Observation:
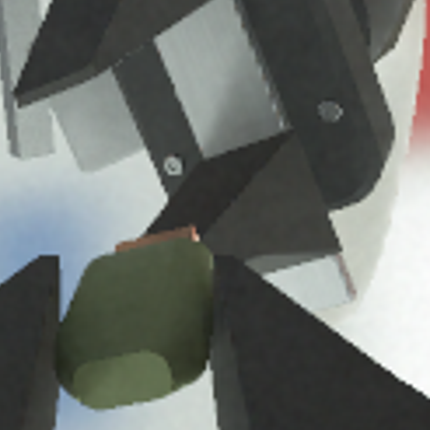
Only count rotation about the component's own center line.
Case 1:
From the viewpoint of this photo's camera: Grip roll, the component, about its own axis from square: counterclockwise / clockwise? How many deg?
Counterclockwise, 16°
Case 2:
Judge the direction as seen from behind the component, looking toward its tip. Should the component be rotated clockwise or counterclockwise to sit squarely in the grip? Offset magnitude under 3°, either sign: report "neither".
Clockwise
